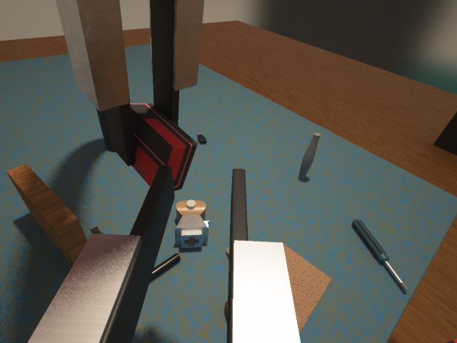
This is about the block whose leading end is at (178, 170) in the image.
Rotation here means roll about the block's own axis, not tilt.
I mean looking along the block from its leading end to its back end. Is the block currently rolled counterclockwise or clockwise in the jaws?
clockwise
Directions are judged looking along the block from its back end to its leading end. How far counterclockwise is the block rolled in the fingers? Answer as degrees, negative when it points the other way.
16
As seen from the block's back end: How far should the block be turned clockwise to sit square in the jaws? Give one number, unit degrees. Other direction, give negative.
16
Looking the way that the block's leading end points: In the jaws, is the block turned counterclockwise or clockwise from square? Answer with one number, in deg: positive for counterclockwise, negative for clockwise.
16
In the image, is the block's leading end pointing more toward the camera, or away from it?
toward
